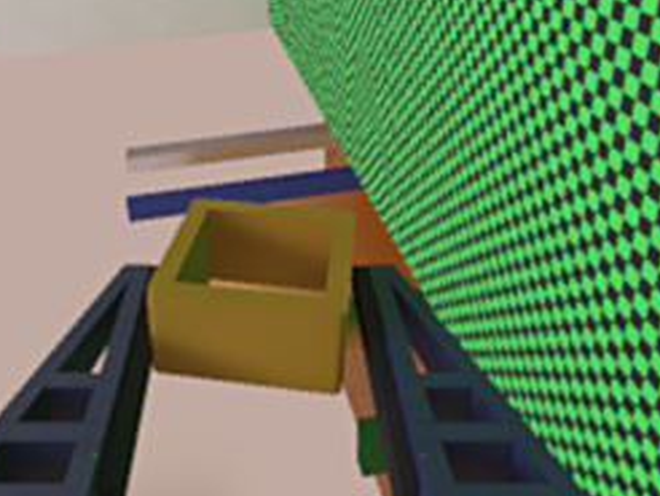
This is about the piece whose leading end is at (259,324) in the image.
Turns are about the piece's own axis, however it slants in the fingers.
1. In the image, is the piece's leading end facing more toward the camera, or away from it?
Away
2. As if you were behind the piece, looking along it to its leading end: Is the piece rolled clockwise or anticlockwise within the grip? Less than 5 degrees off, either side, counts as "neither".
Clockwise
